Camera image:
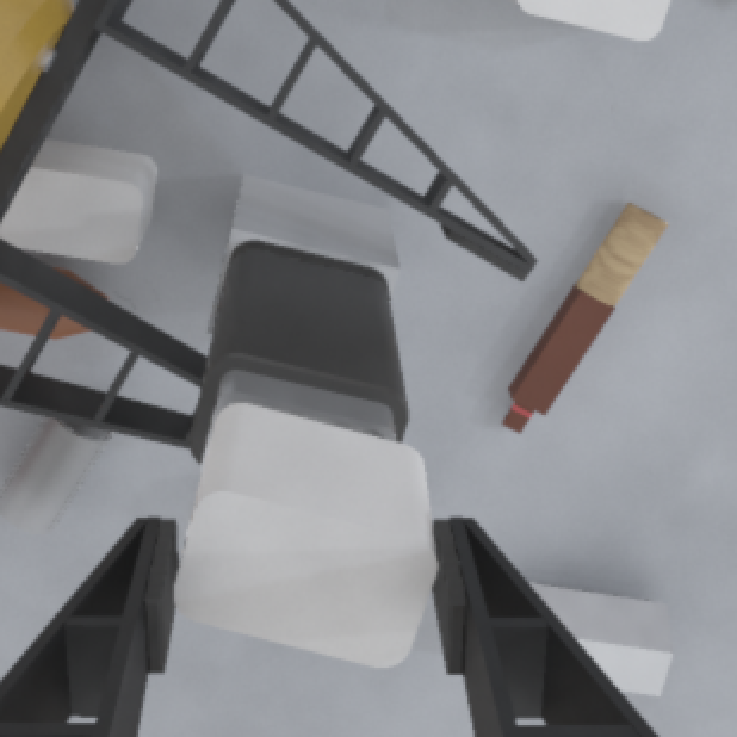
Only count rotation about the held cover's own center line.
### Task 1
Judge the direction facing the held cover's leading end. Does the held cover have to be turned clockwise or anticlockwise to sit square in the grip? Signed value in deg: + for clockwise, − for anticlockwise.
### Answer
15
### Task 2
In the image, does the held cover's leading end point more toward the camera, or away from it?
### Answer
away
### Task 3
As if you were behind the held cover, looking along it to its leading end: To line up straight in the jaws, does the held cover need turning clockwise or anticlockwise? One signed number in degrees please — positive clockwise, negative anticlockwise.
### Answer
-15
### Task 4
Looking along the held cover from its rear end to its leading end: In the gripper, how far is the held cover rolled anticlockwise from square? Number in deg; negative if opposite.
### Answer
-15
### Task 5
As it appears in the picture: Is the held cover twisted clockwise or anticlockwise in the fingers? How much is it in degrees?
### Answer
15° clockwise
